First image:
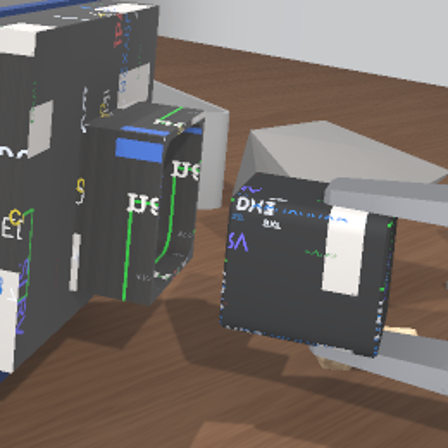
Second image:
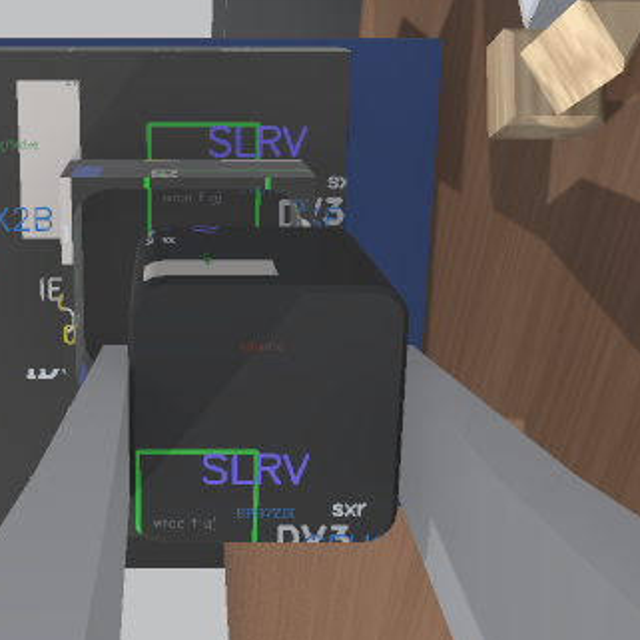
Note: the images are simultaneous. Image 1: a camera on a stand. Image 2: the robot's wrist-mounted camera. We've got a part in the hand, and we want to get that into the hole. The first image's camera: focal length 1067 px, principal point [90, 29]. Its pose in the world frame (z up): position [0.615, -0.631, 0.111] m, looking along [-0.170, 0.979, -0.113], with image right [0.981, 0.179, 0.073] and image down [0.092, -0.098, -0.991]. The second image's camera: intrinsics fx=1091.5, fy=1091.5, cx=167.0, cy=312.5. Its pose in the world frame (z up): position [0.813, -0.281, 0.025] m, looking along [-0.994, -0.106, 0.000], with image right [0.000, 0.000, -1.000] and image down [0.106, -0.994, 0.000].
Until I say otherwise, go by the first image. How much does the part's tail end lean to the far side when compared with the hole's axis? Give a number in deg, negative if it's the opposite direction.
0
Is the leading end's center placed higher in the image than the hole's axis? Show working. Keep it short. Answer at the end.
Leading end at [238, 246], hole at [179, 202]
Gap along the axis ≈ 20.0 mm
Pushed straight in, it lands at [176, 235]
Its miss has a component of 33.2 px toward the bottom of the picture
Scale that way ≈ 3.21 px/mm
Offset = 33.2 / 3.21 = 10.3 mm
So: no
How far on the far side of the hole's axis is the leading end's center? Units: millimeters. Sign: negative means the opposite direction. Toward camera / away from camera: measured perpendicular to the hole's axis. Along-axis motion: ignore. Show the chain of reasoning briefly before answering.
The first image: leading end at [238, 246], hole at [179, 202]
The second image: leading end at [245, 332], hole at [187, 300]
Let g be the gap along the axis, d the offset away from the first image's camera, and s the offset downward in the first image
s ≈ 10.3 mm
In the first image it looks 19.9 mm out along the axis: 0.97 g + 0.23 d = 19.9
In the second image it looks 6.6 mm out along the axis: 0.26 g - 0.9 d + 0.34 s = 6.6
Solving: g = 20.0 mm, d = 2.3 mm
So: 2.3
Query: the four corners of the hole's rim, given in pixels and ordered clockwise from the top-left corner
[165, 143], [203, 118], [191, 252], [152, 295]
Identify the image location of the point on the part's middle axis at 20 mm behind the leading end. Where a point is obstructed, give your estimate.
[303, 257]
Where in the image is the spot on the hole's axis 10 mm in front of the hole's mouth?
[210, 207]
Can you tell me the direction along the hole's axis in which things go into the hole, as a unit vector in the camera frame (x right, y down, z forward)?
[-0.94, -0.11, 0.33]
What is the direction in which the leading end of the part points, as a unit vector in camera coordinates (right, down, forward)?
[-0.94, -0.11, 0.33]
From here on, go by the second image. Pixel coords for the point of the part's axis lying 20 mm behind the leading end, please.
[253, 366]
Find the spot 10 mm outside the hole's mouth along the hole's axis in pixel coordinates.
[188, 314]
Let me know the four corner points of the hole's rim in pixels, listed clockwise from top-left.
[71, 188], [303, 188], [296, 406], [76, 406]
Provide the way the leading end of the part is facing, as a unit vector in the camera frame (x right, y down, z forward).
[0.00, -0.27, 0.96]
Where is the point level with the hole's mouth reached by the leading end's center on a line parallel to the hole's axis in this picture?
[238, 304]
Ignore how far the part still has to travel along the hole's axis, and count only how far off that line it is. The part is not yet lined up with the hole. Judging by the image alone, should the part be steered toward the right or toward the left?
Toward the left
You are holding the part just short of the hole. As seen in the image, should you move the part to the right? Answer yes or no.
No
